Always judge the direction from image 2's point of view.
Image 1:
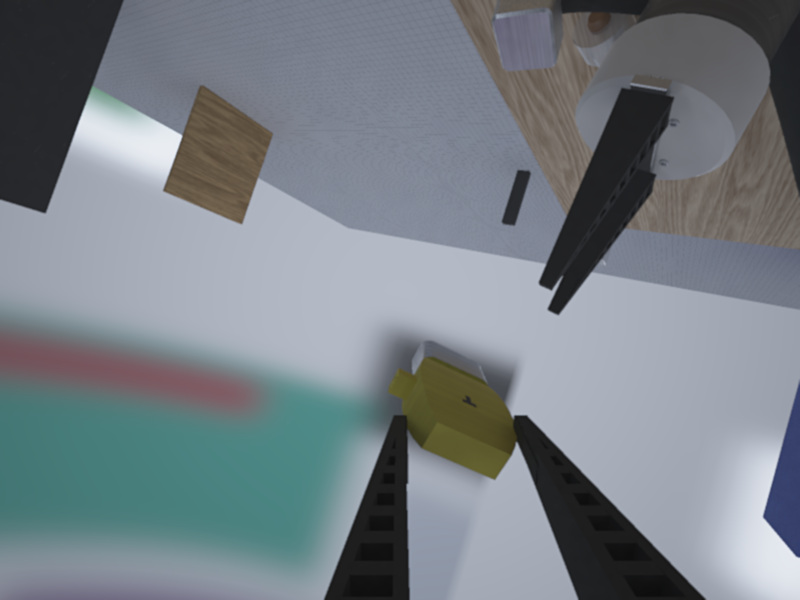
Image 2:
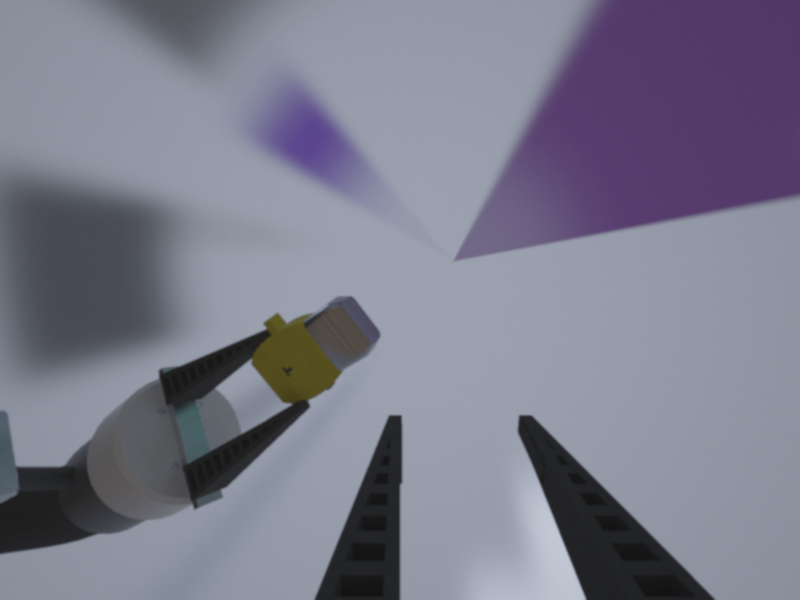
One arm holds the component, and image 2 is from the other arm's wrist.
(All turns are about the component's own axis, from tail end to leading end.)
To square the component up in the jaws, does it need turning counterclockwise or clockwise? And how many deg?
Clockwise, 27°

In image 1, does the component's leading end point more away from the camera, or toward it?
Away

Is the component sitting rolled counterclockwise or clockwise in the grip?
Counterclockwise
